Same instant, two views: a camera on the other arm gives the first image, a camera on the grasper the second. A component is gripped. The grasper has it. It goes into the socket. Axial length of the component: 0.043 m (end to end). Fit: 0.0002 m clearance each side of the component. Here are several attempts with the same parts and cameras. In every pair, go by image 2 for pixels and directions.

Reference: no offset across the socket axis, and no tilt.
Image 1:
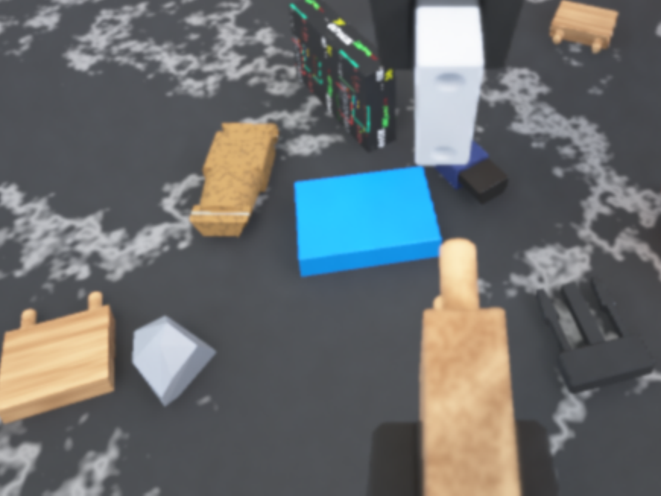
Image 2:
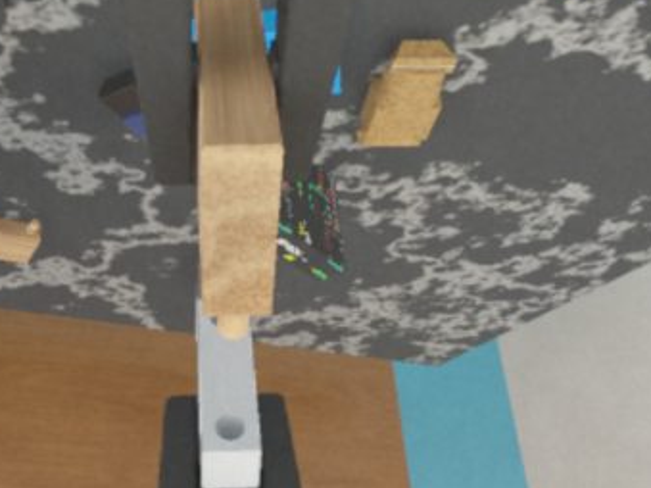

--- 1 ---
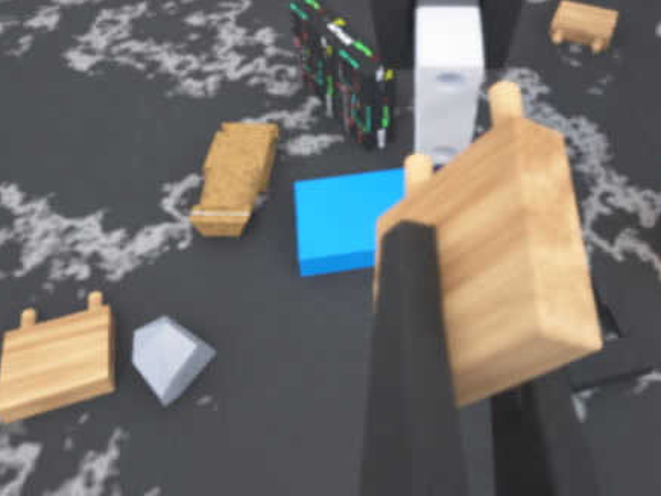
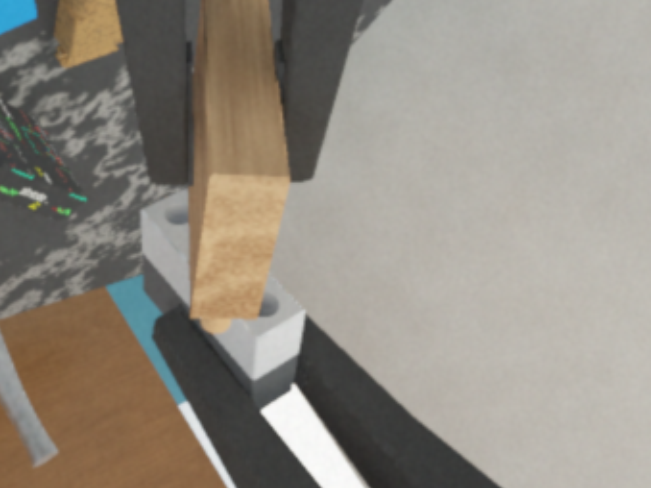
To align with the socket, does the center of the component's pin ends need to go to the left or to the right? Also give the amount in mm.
Right, 1.0 mm

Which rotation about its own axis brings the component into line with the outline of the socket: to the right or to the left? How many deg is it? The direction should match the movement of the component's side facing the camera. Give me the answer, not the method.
Right, 34°

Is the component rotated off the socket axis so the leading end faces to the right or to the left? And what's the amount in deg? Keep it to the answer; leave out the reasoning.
Left, 4°

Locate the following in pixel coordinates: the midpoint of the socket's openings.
(218,257)

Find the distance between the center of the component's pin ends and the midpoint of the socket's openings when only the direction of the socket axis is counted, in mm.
1.8 mm

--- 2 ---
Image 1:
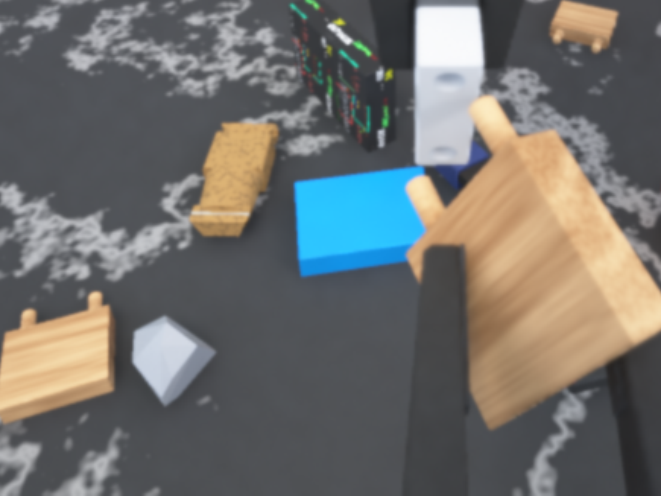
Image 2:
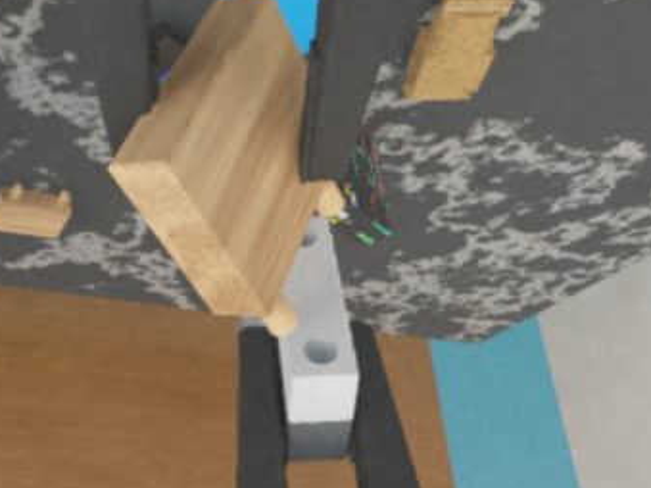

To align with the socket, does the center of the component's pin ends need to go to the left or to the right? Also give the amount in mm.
Right, 0.4 mm

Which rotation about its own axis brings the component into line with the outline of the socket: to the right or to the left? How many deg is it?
Right, 27°

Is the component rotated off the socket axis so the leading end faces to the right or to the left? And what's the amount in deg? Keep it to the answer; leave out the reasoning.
Right, 26°

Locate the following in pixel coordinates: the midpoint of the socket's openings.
(311,289)

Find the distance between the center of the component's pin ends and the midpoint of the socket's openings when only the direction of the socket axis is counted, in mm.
3.5 mm

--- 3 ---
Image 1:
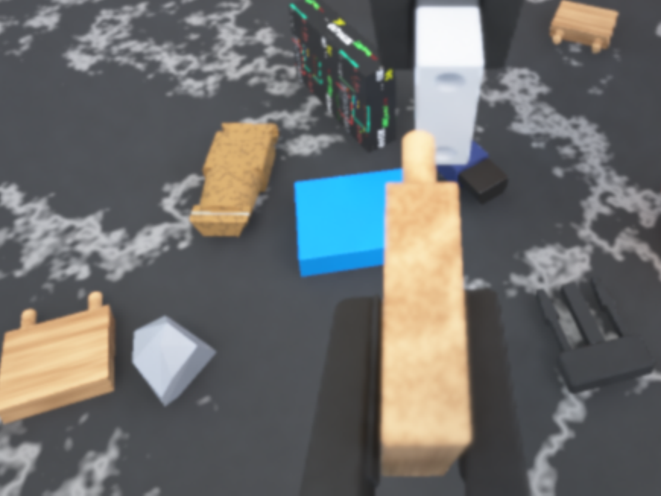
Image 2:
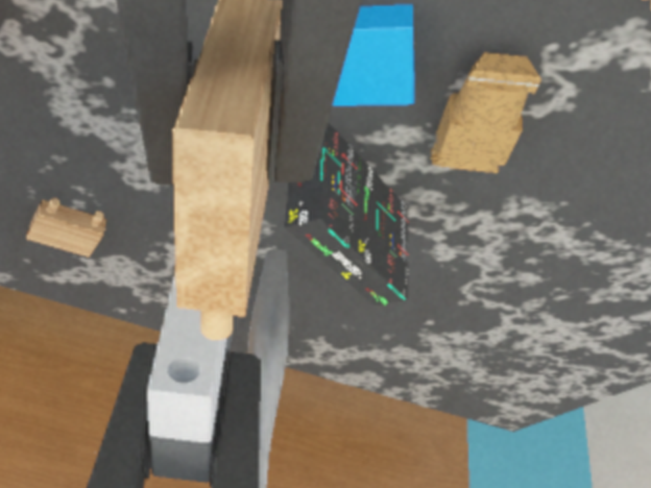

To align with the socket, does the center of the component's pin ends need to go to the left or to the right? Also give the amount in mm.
Left, 5.7 mm

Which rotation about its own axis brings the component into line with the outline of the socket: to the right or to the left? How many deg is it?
Right, 2°

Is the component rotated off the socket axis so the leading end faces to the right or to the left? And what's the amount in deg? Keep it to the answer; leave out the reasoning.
0°

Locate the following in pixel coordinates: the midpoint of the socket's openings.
(195,313)

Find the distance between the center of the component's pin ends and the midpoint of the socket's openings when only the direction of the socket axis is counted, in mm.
10.1 mm

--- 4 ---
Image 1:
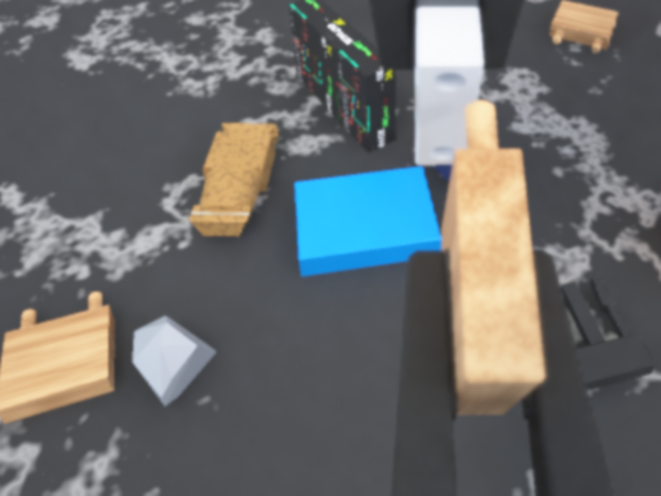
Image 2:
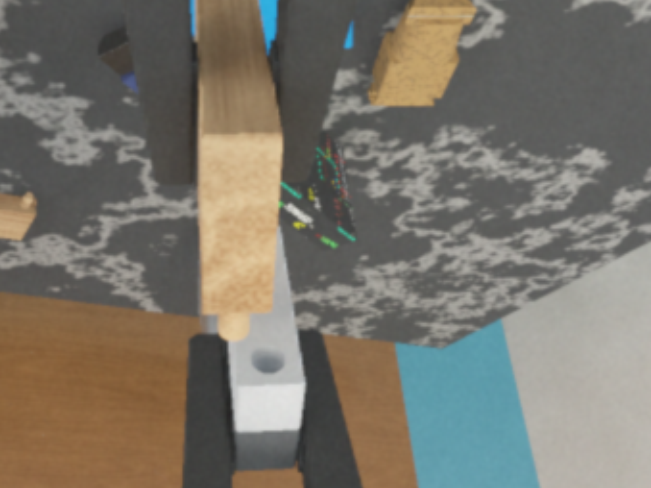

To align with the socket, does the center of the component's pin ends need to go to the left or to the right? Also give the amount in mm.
Right, 5.5 mm

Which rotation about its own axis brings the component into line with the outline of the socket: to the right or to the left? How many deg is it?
Right, 1°

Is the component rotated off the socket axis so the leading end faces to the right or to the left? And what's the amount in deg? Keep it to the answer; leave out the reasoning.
0°

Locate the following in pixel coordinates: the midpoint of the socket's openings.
(260,297)

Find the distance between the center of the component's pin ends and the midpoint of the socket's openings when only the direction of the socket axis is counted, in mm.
1.7 mm

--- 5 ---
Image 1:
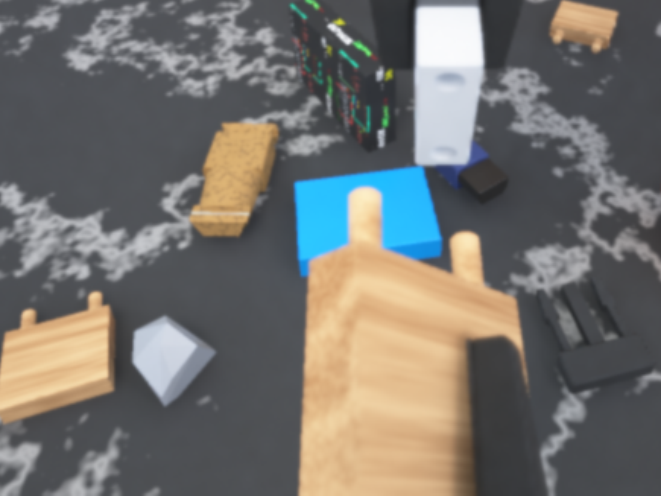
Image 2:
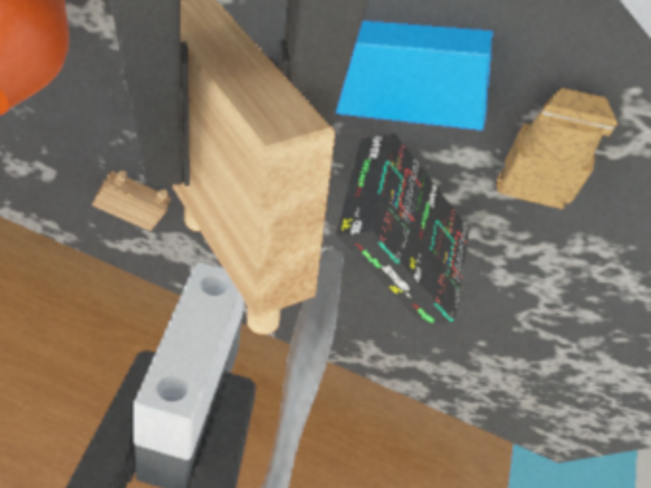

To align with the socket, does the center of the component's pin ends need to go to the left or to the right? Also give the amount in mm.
Left, 5.4 mm

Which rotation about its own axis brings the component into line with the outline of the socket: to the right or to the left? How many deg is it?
Left, 41°

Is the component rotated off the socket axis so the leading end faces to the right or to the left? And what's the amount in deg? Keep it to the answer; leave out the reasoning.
Right, 2°

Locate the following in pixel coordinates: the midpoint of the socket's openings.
(194,333)

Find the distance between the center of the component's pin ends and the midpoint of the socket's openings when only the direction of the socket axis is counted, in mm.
17.7 mm
